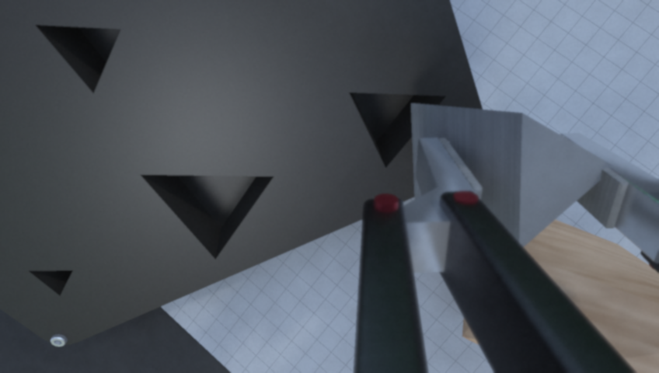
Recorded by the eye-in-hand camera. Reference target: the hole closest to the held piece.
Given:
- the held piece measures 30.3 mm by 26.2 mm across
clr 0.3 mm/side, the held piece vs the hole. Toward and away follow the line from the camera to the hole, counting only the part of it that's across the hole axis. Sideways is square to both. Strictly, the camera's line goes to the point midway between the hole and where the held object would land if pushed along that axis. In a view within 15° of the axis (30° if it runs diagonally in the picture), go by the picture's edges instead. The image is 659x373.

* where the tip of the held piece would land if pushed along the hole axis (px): (428, 134)
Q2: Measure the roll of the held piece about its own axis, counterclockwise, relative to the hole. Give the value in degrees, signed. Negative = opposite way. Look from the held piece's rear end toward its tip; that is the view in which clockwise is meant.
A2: -25
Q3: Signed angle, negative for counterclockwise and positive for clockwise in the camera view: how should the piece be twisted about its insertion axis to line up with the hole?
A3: -25°
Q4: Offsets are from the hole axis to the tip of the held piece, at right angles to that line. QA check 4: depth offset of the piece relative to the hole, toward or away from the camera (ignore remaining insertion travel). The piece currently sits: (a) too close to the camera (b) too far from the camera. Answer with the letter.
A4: b
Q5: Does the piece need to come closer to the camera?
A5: Yes.
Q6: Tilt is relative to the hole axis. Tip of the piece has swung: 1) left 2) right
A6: 1
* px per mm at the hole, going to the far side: 2.7
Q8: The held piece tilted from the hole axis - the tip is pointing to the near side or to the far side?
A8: far side
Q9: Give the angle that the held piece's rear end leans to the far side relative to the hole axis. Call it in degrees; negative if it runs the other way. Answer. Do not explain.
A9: -11
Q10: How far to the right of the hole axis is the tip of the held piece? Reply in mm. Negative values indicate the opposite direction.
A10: 7.7
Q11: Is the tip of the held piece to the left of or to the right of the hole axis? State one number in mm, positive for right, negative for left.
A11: 7.7
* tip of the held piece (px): (437, 148)
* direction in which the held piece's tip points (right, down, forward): [-0.31, -0.21, 0.93]
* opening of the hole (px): (393, 120)
